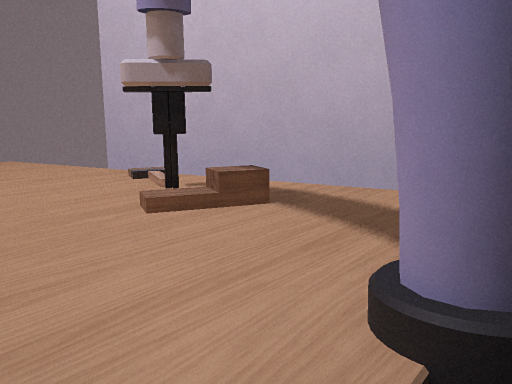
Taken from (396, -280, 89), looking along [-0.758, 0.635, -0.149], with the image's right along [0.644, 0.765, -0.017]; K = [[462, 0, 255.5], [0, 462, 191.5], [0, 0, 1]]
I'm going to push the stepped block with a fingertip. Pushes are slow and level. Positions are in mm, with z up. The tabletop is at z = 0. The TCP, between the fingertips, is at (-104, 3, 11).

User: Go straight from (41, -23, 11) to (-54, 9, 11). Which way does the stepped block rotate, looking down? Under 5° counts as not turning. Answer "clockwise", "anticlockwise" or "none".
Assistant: clockwise
